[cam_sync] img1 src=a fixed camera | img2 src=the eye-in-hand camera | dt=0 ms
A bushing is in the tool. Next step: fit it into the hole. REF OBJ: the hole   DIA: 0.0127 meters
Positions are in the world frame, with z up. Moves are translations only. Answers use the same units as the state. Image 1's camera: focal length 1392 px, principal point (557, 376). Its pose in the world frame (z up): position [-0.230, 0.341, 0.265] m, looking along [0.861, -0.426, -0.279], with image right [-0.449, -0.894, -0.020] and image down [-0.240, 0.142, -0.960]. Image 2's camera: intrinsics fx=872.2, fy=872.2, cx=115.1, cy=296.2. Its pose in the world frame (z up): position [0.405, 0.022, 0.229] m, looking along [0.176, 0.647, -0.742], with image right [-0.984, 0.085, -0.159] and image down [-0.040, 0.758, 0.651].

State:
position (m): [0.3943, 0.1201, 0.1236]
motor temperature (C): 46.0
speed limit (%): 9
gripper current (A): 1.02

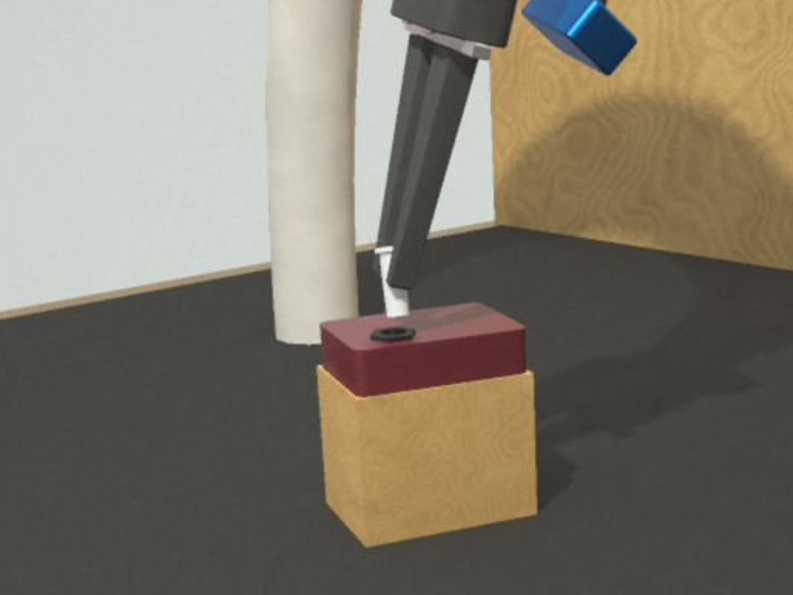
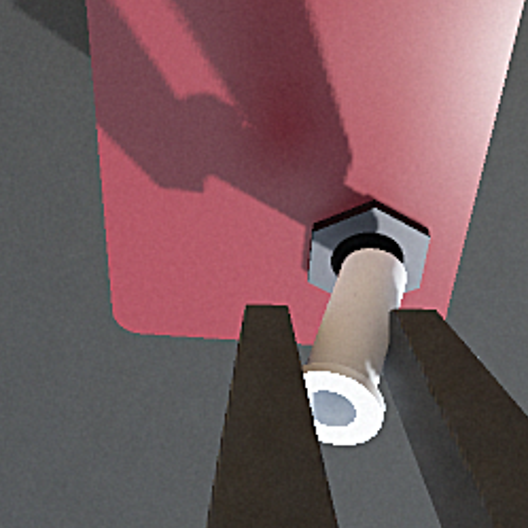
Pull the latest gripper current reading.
1.02 A
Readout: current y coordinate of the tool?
0.1201 m
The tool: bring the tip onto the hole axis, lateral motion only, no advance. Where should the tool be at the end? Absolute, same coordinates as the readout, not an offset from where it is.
[0.3947, 0.1231, 0.1236]
